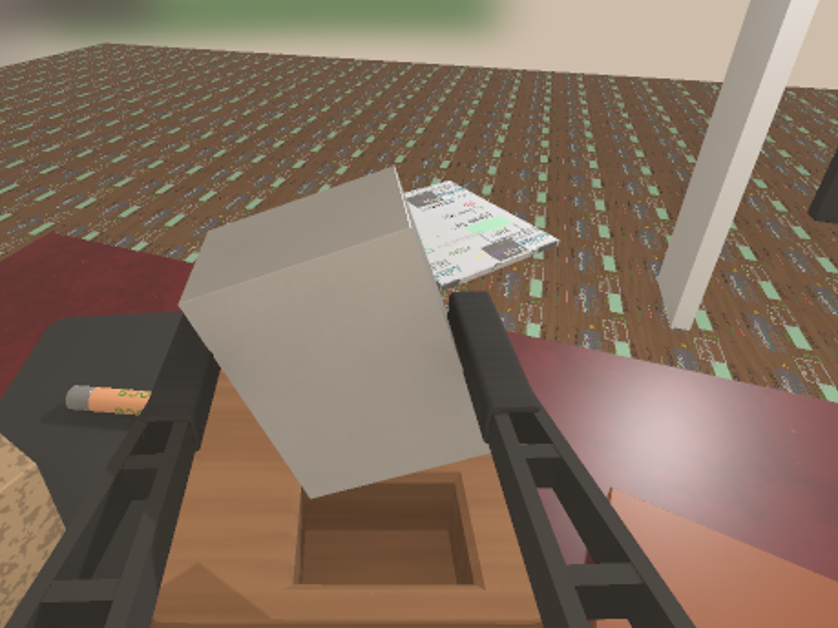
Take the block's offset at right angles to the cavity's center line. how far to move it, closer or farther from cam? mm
closer, 4.7 mm

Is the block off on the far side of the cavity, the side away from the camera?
Yes

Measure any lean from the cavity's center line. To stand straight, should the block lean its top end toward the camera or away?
away

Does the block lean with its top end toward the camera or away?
toward

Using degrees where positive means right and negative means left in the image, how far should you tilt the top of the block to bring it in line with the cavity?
20°

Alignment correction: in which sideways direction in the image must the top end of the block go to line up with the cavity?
Right

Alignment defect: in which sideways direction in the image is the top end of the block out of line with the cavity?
Left

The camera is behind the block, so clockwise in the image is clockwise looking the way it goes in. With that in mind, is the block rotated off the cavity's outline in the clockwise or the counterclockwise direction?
It's rotated off in the counterclockwise direction.

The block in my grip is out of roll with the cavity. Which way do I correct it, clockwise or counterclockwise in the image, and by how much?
Clockwise, by 2°.

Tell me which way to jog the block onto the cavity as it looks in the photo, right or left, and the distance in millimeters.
Left, 2.2 millimeters
